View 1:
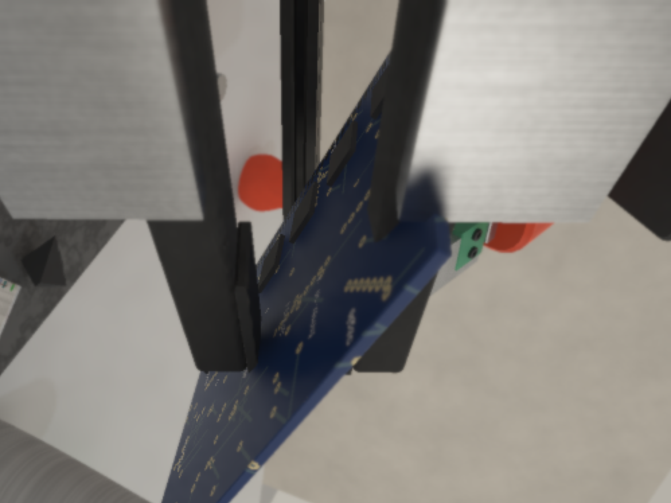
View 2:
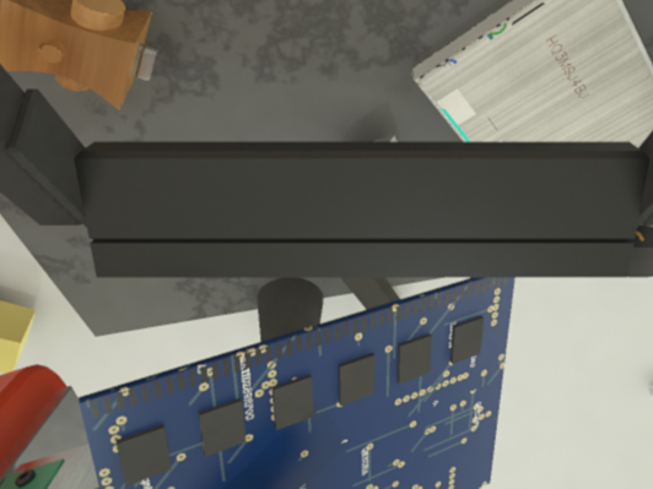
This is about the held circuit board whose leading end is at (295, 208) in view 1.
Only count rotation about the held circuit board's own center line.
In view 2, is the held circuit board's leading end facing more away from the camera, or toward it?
Toward

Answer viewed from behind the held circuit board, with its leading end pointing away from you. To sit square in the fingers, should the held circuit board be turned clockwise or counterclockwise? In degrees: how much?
Counterclockwise, 28°
